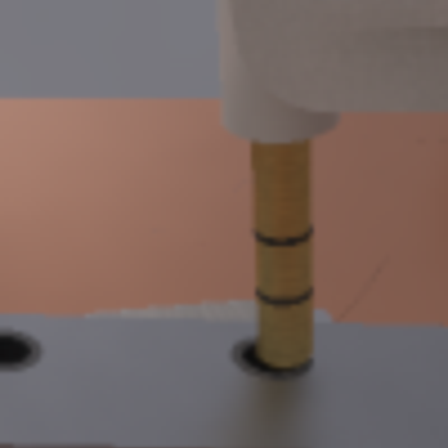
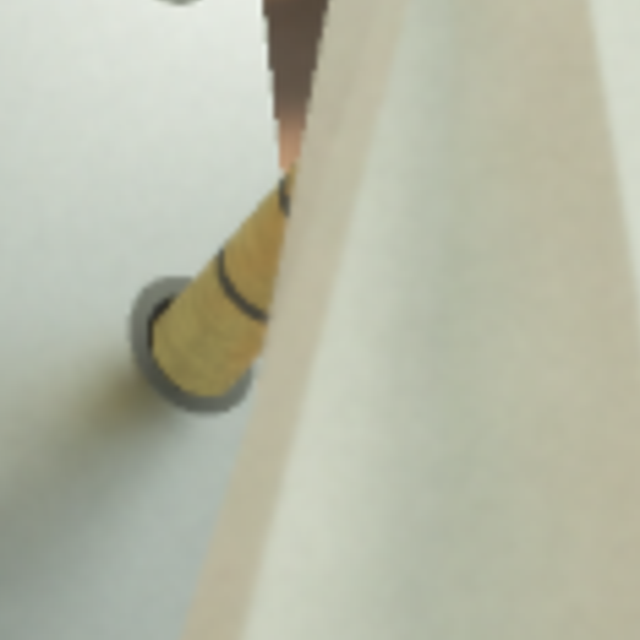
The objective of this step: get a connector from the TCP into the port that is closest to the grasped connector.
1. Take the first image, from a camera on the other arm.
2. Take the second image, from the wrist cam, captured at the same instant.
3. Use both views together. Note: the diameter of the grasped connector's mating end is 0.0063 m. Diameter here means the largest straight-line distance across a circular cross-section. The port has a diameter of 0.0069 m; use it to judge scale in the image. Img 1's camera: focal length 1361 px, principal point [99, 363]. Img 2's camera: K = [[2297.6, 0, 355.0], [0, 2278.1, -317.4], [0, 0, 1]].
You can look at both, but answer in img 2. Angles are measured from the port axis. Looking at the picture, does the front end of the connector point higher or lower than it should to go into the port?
lower

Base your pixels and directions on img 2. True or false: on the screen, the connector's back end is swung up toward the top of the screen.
True

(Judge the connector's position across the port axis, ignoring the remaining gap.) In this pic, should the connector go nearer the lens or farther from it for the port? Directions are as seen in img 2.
Farther
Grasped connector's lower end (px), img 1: [285, 358]
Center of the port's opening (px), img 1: [271, 357]
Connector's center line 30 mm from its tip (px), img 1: [280, 118]
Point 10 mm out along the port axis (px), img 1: [281, 282]
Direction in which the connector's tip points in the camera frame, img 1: [0.09, 0.83, 0.55]
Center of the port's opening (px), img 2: [192, 344]
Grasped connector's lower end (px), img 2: [187, 361]
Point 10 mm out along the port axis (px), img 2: [277, 276]
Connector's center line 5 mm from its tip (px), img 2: [227, 317]
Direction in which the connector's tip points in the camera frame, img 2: [-0.53, 0.70, 0.48]
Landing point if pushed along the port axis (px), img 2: [183, 364]
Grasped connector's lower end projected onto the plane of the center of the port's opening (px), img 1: [285, 361]
